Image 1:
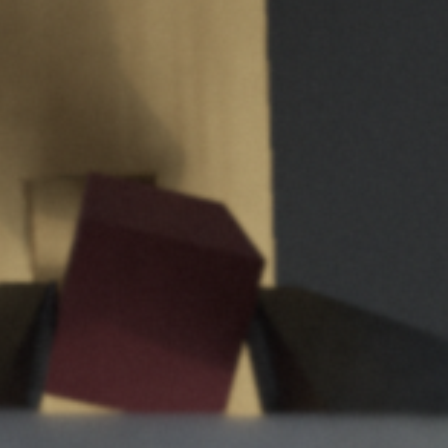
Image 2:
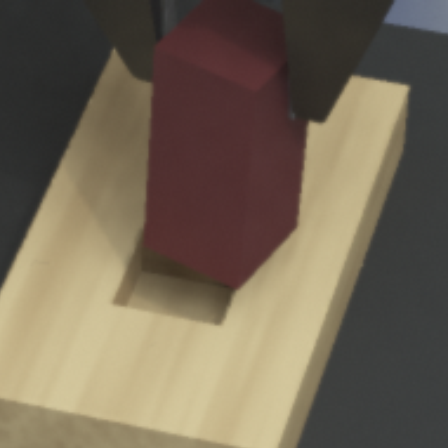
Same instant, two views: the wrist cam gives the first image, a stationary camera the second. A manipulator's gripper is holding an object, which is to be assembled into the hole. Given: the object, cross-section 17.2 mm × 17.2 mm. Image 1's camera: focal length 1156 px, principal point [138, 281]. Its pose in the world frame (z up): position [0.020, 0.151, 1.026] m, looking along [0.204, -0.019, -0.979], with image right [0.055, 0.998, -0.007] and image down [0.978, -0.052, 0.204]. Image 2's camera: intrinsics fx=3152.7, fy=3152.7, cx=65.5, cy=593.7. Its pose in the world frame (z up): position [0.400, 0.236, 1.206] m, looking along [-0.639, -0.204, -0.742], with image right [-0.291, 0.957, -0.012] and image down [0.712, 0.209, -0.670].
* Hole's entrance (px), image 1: [94, 243]
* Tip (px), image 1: [140, 252]
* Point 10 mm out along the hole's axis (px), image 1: [90, 256]
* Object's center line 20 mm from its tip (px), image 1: [146, 286]
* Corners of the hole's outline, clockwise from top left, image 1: [23, 181], [156, 174], [162, 303], [33, 309]
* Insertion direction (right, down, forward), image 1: [0.01, -0.20, 0.98]
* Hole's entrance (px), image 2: [180, 276]
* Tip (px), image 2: [220, 236]
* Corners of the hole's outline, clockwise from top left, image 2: [142, 229], [248, 250], [219, 323], [111, 301]
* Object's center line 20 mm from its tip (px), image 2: [228, 136]
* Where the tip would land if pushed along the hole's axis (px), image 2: [219, 283]
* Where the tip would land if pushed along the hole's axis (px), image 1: [140, 239]

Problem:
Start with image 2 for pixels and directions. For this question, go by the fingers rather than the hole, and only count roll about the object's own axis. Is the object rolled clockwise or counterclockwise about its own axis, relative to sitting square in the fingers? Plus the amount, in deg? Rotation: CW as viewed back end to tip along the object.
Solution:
13° clockwise

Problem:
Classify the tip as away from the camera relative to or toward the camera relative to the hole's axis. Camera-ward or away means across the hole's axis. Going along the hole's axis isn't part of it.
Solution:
Toward

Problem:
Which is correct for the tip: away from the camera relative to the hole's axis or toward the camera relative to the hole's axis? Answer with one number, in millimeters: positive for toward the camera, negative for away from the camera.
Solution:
1.4

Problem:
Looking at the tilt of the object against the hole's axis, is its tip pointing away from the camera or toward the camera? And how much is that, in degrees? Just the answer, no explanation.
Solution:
1° away

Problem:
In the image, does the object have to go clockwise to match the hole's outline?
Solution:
No.

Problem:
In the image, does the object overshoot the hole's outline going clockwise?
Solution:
Yes.

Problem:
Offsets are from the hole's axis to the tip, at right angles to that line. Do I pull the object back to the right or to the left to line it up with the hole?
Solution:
left

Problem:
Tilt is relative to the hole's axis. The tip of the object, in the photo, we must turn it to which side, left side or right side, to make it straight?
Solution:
right

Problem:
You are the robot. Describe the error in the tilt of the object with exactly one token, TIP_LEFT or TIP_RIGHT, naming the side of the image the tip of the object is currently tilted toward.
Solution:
TIP_LEFT

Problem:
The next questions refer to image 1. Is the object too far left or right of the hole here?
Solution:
right

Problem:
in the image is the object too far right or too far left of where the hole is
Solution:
too far right
